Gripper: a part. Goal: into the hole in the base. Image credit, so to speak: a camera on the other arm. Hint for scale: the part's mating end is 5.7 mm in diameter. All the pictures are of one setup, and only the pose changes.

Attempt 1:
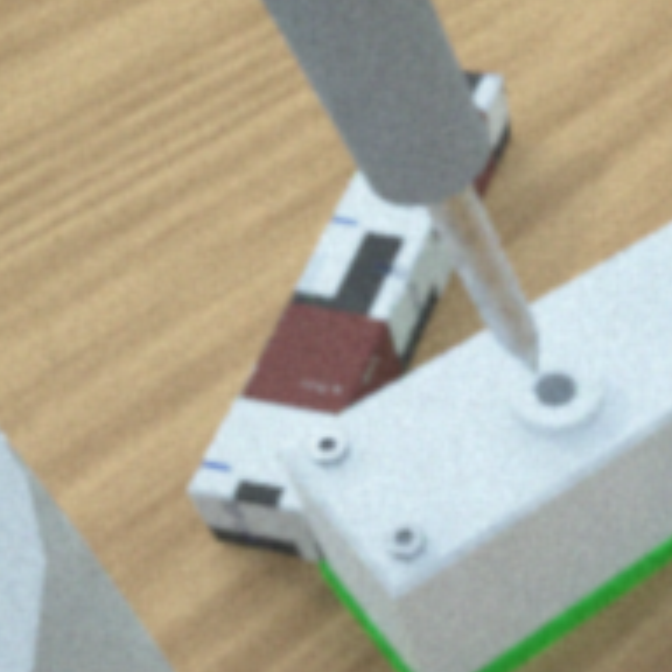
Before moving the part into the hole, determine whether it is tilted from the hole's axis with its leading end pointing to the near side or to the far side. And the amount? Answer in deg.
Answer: Far side, 1 degree
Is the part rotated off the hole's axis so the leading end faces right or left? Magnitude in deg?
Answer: Right, 12 degrees
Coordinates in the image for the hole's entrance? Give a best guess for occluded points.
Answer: [555, 388]

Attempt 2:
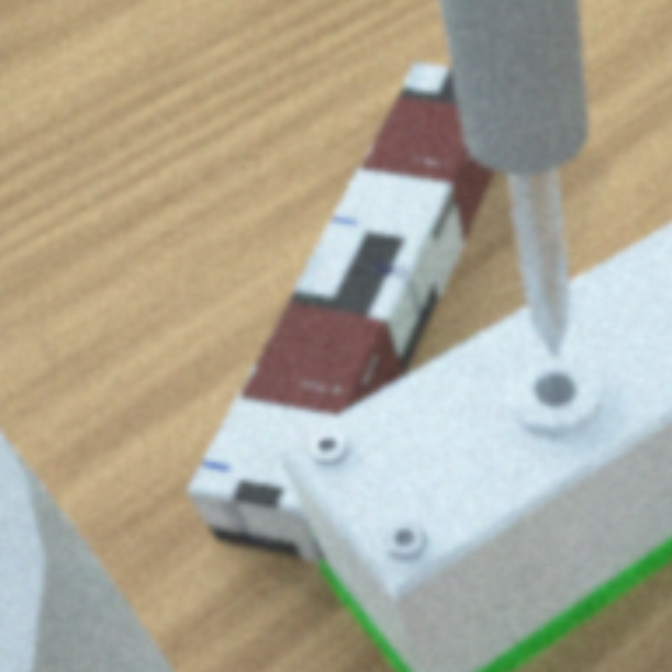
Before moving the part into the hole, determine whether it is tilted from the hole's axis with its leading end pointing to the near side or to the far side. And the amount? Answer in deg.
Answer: 0 degrees
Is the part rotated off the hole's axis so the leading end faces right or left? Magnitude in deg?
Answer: 0 degrees
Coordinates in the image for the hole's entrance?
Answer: [555, 388]

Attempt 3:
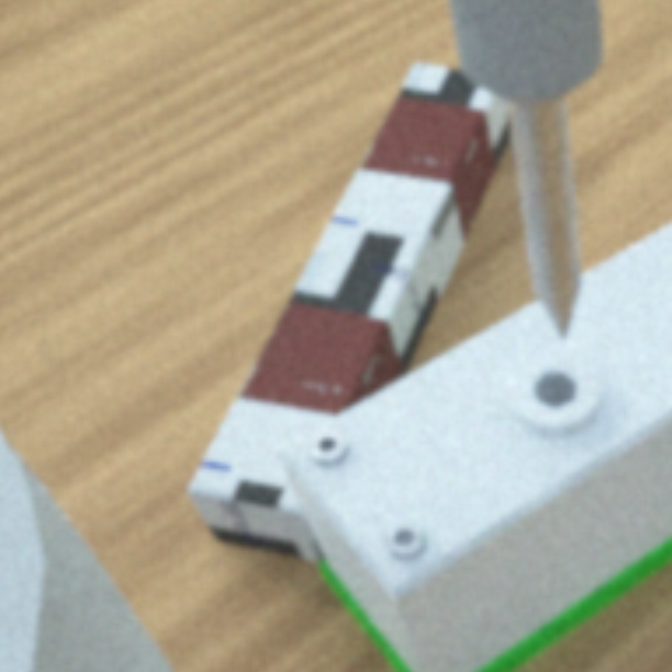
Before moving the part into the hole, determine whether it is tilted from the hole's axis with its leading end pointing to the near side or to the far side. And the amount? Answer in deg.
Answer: Near side, 3 degrees
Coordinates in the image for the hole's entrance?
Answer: [555, 388]

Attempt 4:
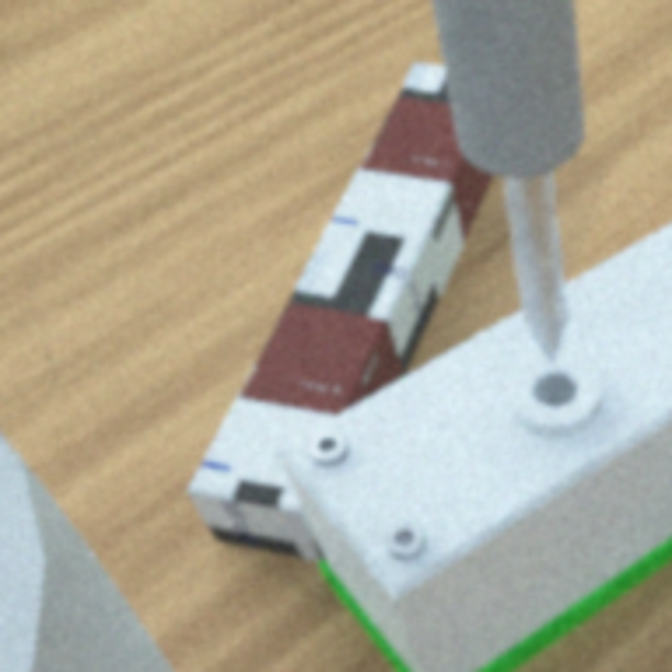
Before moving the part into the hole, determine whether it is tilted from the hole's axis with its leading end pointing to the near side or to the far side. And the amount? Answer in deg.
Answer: 0 degrees
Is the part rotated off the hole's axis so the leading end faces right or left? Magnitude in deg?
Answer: 0 degrees
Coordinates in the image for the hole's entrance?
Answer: [555, 388]

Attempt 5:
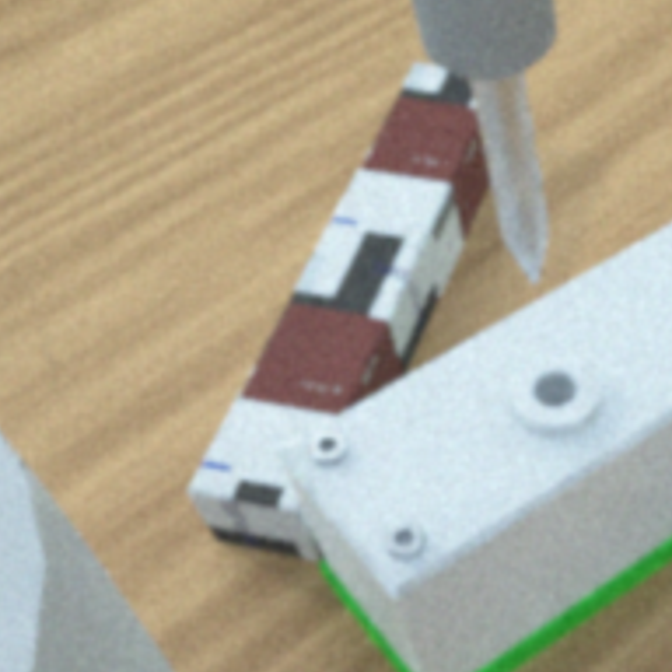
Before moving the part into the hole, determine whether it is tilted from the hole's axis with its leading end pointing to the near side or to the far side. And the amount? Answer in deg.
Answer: Far side, 3 degrees
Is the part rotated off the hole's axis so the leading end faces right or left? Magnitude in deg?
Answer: Right, 2 degrees
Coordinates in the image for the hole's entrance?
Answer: [555, 388]

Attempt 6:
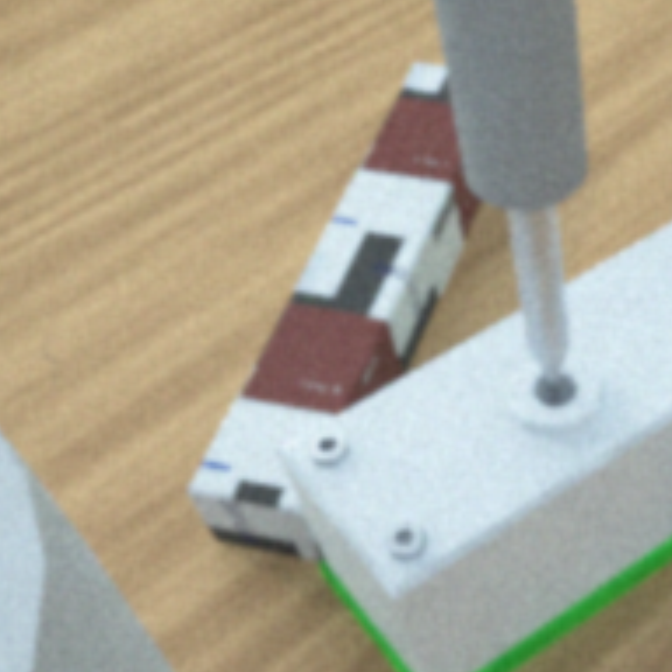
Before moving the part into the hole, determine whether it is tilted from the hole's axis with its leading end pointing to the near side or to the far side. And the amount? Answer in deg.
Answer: 0 degrees
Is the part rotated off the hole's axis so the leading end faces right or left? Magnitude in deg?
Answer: 0 degrees
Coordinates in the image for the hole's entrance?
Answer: [555, 388]

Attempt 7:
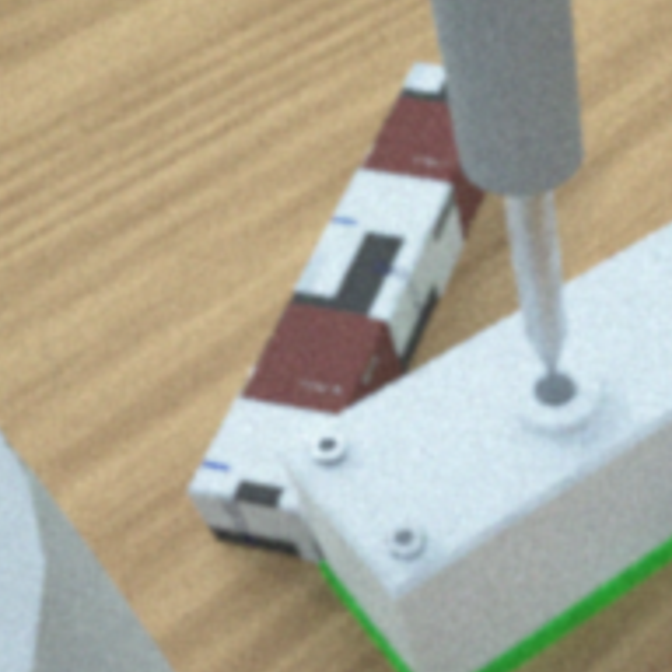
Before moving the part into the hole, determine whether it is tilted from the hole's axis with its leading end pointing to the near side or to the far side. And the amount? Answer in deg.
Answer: 0 degrees
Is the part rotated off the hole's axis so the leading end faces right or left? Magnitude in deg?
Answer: 0 degrees
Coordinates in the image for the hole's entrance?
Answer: [555, 388]

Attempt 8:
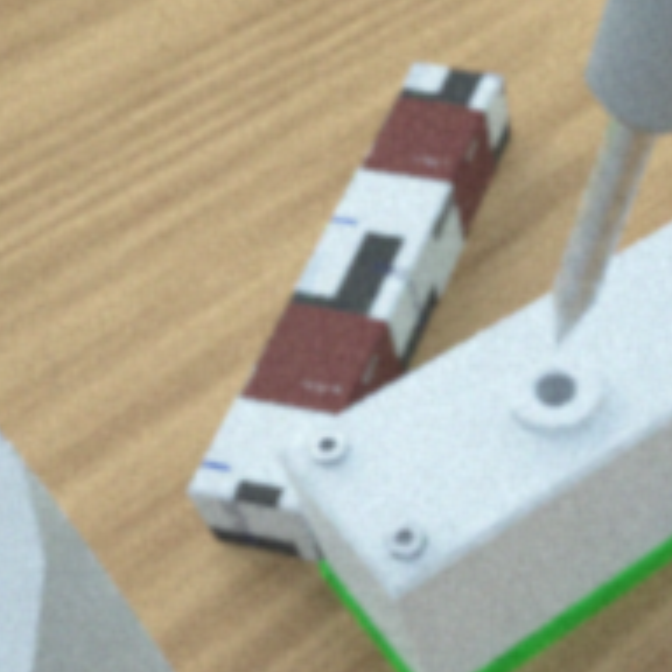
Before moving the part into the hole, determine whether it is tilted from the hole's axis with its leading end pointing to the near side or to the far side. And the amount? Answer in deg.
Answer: Near side, 4 degrees
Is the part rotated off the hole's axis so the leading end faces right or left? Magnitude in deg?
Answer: Left, 20 degrees
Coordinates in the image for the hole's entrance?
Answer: [555, 388]
